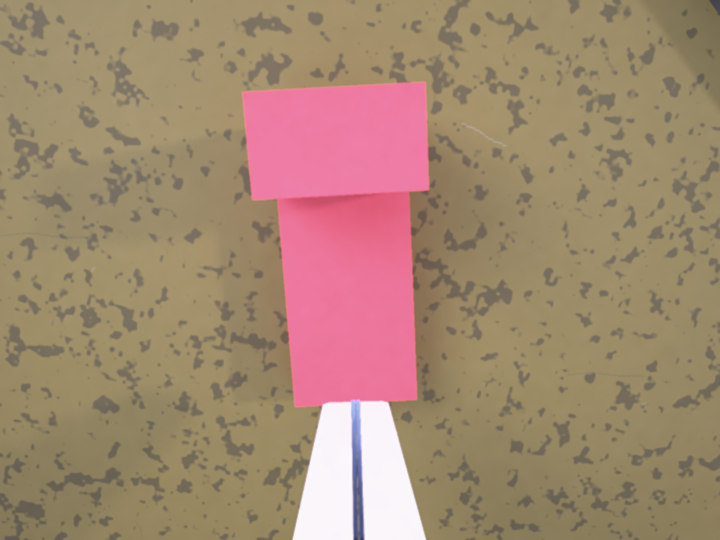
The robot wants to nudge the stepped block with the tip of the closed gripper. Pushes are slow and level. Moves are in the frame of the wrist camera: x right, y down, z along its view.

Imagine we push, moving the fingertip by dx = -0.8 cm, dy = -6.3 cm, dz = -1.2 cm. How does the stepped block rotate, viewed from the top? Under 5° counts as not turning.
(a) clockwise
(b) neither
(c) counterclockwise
b

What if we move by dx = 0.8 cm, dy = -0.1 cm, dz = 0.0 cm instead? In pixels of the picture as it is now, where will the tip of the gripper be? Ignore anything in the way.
(384, 409)
